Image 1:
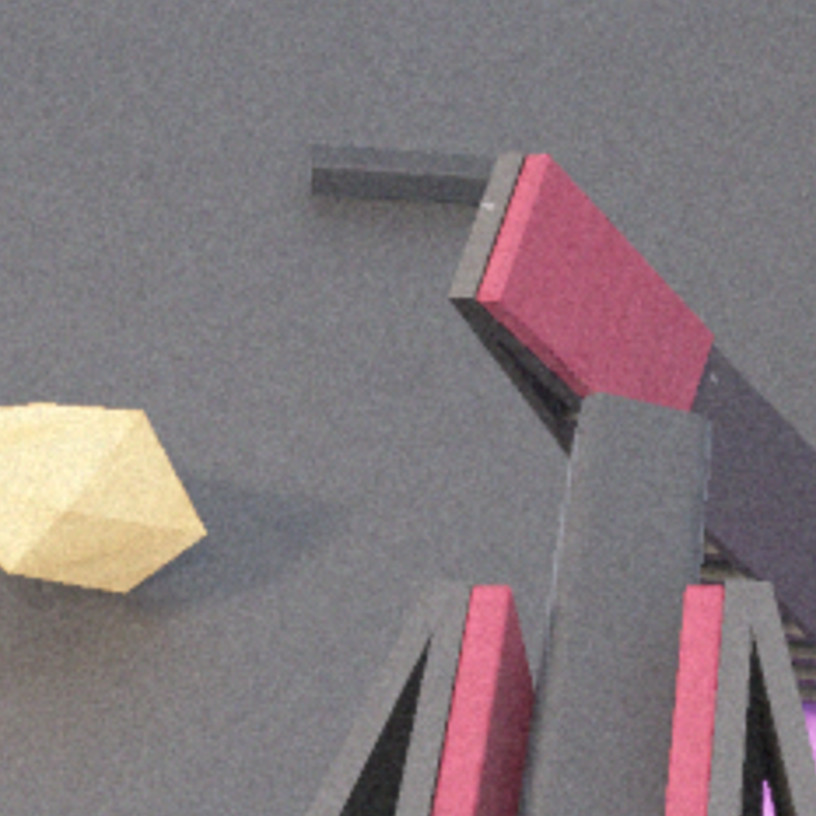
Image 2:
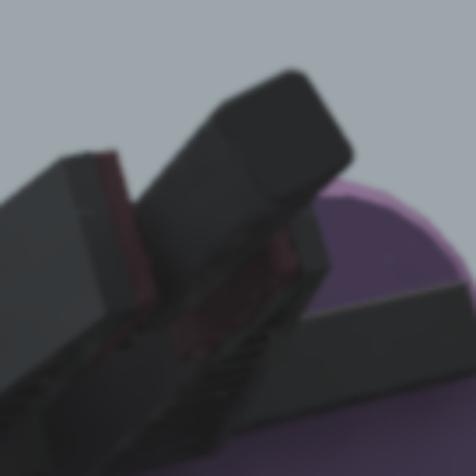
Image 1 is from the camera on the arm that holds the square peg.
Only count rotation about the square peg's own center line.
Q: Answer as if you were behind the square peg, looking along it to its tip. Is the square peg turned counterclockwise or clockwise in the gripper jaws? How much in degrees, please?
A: Clockwise, 17°
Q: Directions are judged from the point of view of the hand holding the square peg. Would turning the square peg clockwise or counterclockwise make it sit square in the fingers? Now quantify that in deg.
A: Counterclockwise, 17°
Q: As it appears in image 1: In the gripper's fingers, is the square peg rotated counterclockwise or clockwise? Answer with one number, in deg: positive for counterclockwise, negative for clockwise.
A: -17
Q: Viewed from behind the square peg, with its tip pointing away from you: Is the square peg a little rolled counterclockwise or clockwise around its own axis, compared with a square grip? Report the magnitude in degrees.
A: Clockwise, 17°
